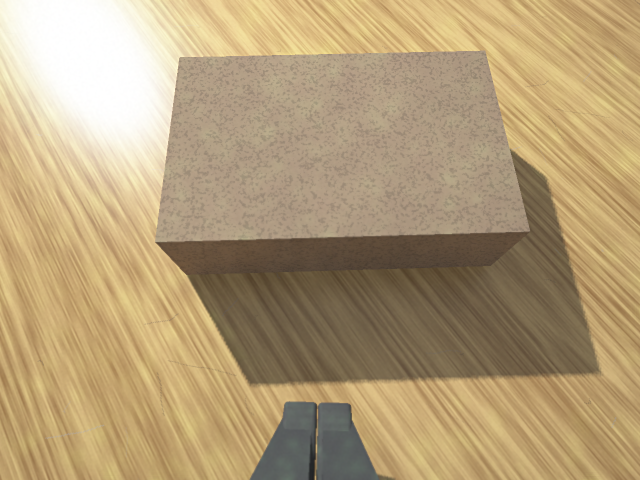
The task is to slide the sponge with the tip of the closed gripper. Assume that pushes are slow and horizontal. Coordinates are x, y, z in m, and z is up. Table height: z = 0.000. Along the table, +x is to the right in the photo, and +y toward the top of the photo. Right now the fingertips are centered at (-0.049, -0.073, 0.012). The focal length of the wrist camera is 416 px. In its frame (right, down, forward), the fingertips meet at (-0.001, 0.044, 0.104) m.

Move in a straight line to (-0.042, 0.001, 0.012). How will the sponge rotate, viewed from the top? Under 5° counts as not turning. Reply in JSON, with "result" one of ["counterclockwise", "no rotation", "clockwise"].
{"result": "no rotation"}

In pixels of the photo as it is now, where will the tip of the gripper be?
(338, 162)

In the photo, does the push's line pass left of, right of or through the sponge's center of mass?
Through it
